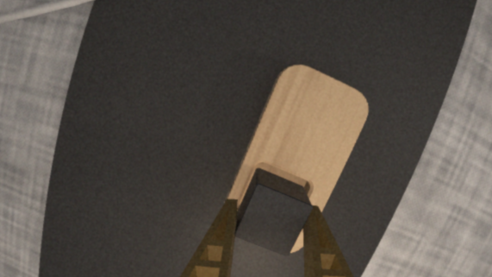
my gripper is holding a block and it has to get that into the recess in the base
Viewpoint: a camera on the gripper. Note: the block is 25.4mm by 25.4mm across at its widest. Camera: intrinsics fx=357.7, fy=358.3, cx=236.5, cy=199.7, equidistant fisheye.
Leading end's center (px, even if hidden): (270, 199)
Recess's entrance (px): (273, 198)
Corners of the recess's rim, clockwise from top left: (258, 160), (313, 183), (288, 234), (235, 213)
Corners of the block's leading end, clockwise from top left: (257, 167), (303, 187), (282, 230), (237, 212)
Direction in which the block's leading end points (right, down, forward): [0.05, -0.32, 0.95]
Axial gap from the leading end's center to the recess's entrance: 0.74 cm
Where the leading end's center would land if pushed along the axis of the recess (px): (269, 195)
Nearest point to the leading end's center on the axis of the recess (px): (274, 203)
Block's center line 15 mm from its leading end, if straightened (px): (272, 210)
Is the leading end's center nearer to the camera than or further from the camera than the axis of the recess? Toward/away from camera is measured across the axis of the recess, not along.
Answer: Nearer
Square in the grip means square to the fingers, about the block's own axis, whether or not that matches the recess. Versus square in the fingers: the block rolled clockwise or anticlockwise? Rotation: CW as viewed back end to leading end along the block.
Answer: Clockwise
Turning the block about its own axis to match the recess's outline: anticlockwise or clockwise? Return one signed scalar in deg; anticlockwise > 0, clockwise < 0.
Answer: 0
